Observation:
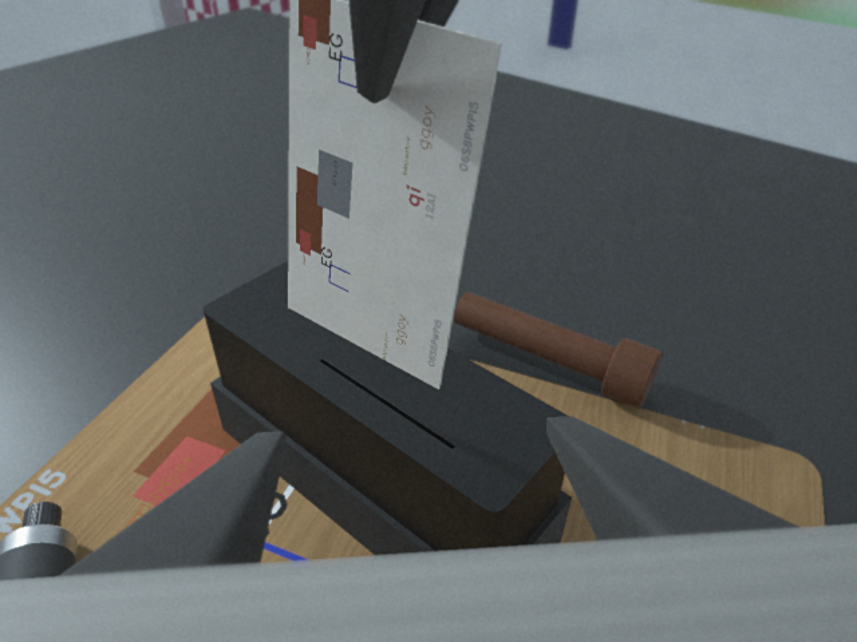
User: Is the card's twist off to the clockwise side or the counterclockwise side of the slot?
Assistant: counterclockwise

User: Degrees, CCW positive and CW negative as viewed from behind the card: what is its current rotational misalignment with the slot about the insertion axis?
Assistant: 5.6°

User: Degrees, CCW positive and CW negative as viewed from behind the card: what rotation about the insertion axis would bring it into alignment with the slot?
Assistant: -5.6°

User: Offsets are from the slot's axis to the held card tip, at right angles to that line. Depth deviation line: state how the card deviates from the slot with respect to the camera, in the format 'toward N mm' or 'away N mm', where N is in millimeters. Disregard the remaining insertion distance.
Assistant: away 1.2 mm

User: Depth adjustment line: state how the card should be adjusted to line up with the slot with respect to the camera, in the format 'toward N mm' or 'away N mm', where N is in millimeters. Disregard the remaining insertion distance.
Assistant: toward 1.2 mm

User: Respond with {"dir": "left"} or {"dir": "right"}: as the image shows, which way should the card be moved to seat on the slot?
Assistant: {"dir": "right"}

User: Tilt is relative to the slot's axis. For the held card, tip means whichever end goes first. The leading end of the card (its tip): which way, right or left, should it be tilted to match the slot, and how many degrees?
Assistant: Right, 6.9°

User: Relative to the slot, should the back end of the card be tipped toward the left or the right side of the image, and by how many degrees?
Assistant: Toward the left side, 6.9 degrees

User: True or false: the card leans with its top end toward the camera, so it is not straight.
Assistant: False
